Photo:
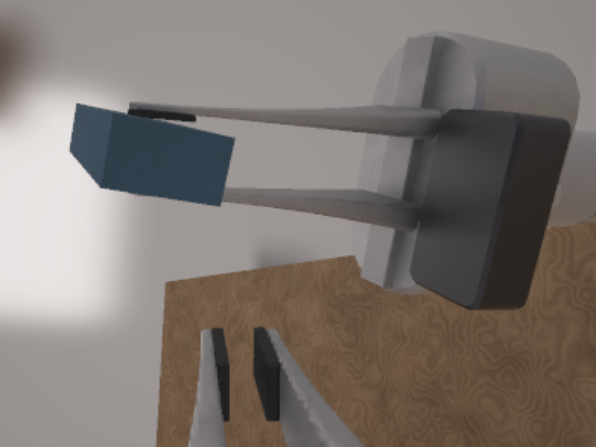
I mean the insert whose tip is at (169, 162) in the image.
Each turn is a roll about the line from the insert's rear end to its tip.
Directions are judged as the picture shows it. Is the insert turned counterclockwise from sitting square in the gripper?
No
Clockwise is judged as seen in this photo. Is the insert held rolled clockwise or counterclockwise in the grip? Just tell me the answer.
Clockwise
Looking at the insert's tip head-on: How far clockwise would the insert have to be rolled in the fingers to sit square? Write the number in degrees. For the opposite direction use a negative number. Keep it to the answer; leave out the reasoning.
-6
